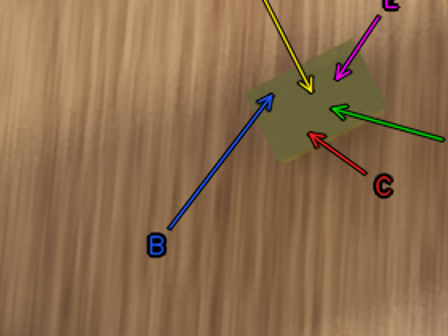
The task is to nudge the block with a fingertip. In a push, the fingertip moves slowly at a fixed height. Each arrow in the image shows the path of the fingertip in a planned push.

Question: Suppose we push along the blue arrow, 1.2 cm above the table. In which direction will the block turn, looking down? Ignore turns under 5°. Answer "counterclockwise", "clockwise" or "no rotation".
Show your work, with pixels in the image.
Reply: The push goes from [169, 228] to [271, 95].
In the image, it goes mostly up.
The center of mass is at [318, 105].
The push's line passes left of the center of mass.
Pushing up, left of the center of mass, turns it clockwise.
Answer: clockwise
